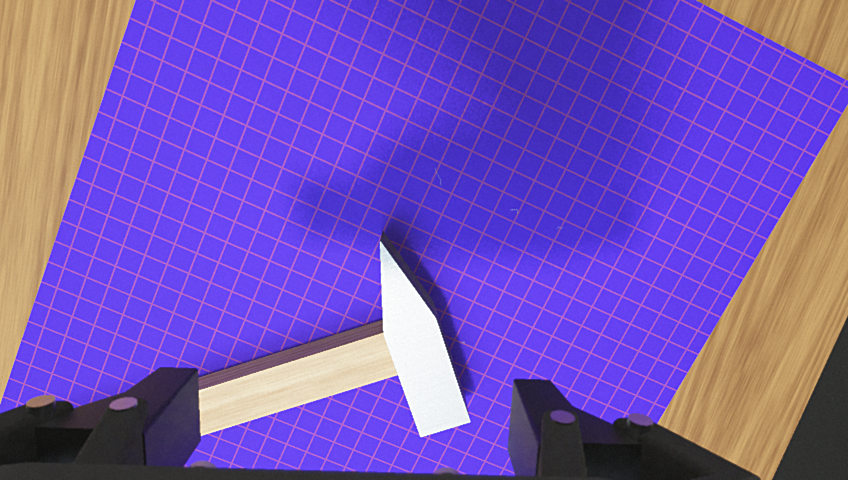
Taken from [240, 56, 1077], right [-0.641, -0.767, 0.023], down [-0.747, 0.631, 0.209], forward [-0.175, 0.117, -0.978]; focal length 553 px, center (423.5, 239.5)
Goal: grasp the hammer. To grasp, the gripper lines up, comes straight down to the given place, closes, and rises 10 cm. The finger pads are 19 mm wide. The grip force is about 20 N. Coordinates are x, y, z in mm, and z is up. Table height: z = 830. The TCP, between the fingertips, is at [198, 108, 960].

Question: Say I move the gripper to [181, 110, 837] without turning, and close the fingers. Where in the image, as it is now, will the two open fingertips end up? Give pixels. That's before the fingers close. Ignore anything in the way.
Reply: [326, 298] and [484, 304]

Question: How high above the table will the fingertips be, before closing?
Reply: 7 mm

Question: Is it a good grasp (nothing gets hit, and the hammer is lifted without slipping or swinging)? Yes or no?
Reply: Yes

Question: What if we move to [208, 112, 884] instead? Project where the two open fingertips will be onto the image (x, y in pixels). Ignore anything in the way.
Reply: [250, 290] and [448, 297]

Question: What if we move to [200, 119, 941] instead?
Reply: [190, 391] and [460, 400]

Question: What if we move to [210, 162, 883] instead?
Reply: [151, 367] and [344, 373]

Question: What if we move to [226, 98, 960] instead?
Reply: [141, 292] and [468, 304]

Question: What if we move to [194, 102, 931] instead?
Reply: [263, 353] and [517, 362]
